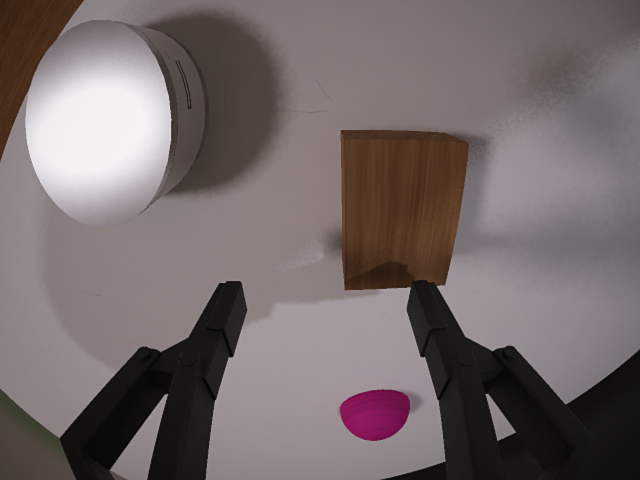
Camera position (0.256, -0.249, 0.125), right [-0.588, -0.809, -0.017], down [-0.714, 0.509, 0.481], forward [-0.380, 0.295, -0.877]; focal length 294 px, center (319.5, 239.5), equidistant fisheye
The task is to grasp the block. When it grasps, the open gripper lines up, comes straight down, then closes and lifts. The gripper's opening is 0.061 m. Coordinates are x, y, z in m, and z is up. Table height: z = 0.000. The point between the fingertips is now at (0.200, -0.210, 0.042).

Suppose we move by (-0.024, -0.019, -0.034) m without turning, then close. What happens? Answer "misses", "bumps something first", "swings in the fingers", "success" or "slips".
success
